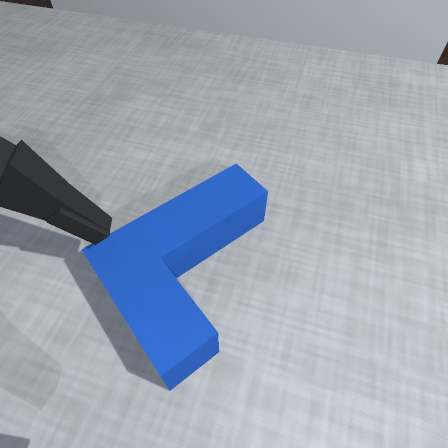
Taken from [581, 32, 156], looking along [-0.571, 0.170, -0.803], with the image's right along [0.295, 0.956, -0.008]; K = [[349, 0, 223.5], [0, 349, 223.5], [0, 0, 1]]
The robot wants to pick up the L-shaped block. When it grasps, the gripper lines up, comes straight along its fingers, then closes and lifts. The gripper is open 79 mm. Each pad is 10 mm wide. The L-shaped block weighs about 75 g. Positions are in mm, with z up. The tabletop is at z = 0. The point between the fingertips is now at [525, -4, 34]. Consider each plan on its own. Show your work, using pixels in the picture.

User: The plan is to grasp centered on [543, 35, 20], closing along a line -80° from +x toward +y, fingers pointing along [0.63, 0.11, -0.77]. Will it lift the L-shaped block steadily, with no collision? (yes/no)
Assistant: Open fingertips: [102, 417] and [292, 316]
Their height above the table: 20 mm
Way in: clear.
The fingers overlap it by 11 mm from their tips.
Width at the pads: 26 mm
Once gripped, the pads press on it about 10° from head-on.
Weight: about 75 g
Center of mass: [177, 258]
The pads can hold that.
Answer: yes

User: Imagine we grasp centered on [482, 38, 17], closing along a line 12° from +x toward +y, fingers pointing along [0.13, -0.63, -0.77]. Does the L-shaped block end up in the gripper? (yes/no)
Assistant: Open fingertips: [146, 183] and [215, 302]
Their height above the table: 17 mm
Way in: clear.
The fingers overlap it by 14 mm from their tips.
Width at the pads: 27 mm
Once gripped, the pads press on it about 5° from head-on.
Weight: about 75 g
Center of mass: [177, 258]
The pads can hold that.
Answer: yes
